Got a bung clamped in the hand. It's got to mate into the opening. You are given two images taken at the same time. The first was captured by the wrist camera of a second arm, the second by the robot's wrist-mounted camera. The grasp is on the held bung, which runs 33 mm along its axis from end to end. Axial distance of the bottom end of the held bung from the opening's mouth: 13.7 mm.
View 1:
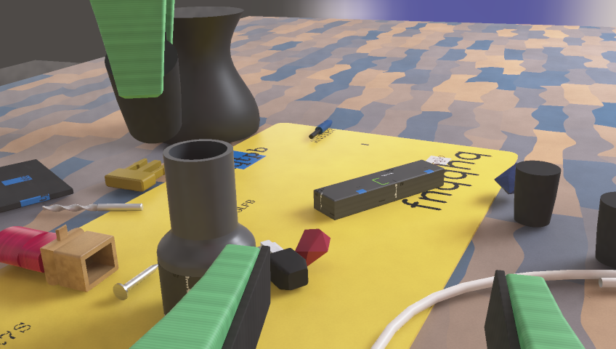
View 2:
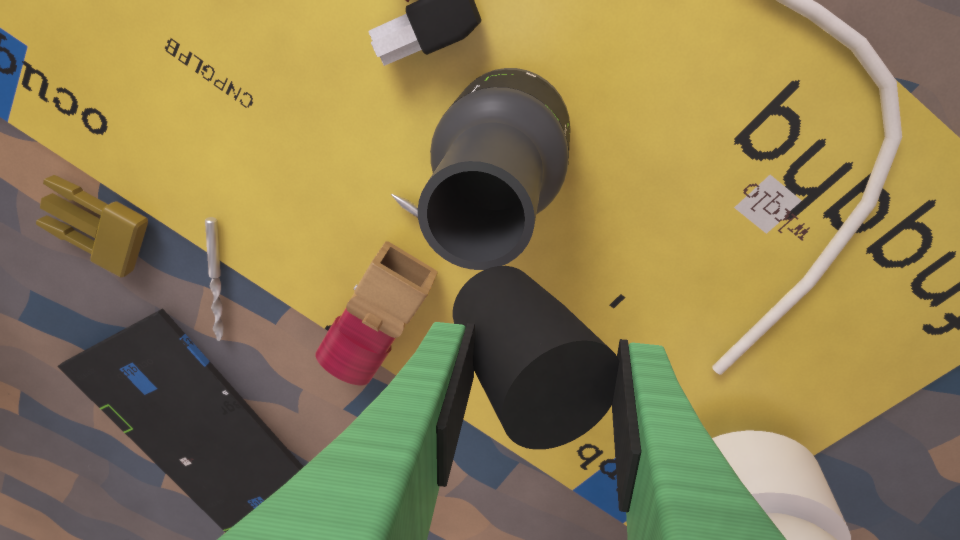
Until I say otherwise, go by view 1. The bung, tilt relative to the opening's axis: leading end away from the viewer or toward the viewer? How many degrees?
away, 30°
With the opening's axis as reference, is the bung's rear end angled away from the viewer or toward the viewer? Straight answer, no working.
toward
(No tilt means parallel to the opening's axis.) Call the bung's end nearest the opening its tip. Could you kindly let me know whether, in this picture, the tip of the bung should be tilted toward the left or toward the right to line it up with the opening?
The tip should be tilted toward the left.
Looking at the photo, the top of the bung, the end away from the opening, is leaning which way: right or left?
left
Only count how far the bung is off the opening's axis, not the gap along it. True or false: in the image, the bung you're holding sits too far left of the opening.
True
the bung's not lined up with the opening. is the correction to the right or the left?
to the right
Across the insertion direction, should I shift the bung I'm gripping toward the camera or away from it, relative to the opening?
I should shift it away from the camera.
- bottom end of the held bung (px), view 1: (155, 124)
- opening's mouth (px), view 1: (198, 149)
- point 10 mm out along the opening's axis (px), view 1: (196, 126)
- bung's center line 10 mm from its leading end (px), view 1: (151, 105)
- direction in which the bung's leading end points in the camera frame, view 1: [-0.05, 0.63, 0.78]
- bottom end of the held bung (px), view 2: (494, 305)
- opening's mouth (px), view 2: (475, 218)
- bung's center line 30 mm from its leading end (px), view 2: (556, 388)
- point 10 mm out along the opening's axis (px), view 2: (468, 236)
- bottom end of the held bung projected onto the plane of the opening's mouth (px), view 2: (501, 275)
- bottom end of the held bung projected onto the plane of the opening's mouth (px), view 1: (158, 157)
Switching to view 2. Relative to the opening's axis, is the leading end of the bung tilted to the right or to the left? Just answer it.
left
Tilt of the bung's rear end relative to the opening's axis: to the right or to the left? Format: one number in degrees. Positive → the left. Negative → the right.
-29
